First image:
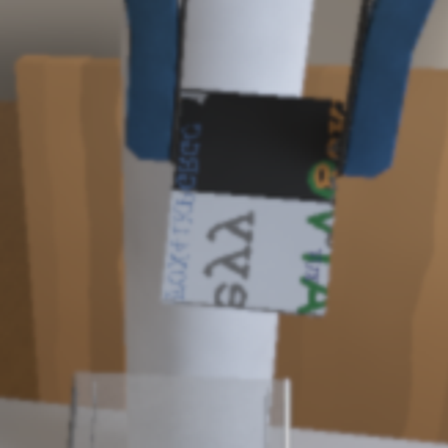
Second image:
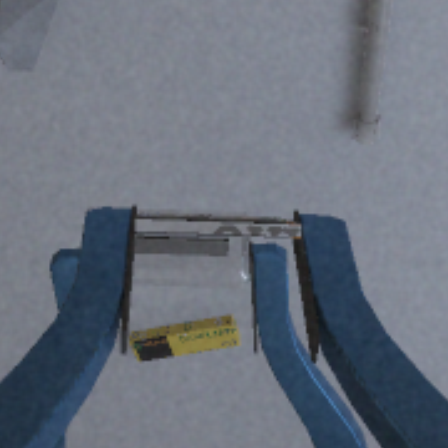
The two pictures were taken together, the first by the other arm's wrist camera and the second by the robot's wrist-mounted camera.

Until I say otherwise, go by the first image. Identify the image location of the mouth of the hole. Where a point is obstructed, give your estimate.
[180, 387]
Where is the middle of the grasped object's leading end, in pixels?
[242, 309]
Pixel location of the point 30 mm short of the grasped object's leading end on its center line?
[261, 108]
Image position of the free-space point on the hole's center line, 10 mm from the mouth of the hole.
[183, 324]
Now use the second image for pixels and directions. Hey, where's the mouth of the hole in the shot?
[164, 231]
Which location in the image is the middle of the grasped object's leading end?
[208, 220]
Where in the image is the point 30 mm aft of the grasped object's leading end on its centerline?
[217, 227]
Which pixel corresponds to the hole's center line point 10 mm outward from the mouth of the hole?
[161, 217]
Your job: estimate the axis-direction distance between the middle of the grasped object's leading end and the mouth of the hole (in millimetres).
12.4 mm
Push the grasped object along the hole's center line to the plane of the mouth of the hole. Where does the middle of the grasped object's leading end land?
[208, 237]
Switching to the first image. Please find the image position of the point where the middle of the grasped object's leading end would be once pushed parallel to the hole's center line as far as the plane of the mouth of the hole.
[240, 387]
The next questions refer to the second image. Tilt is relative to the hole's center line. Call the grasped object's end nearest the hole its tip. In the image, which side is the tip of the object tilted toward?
Left
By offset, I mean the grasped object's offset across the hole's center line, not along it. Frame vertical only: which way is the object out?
Toward the bottom
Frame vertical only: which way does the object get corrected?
Toward the top
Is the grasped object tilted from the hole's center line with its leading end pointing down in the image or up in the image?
up
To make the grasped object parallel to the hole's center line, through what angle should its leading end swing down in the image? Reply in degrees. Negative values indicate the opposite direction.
17.6
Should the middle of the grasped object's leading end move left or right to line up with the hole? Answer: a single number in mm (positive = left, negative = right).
8.5
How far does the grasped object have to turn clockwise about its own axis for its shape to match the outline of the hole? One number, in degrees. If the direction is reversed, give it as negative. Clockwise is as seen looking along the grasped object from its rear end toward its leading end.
0.0
